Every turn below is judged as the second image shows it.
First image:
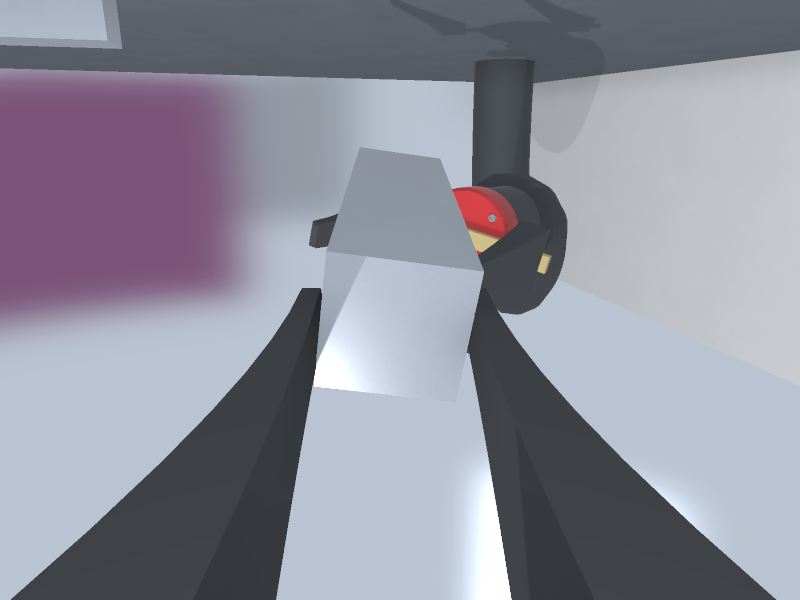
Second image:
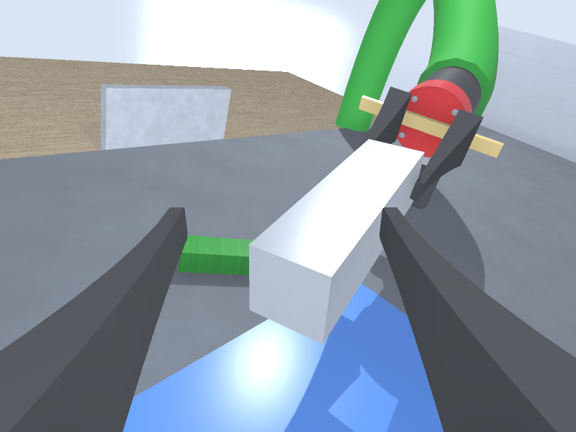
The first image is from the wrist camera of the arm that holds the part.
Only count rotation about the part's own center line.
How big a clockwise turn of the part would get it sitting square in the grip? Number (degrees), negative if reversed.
7.8
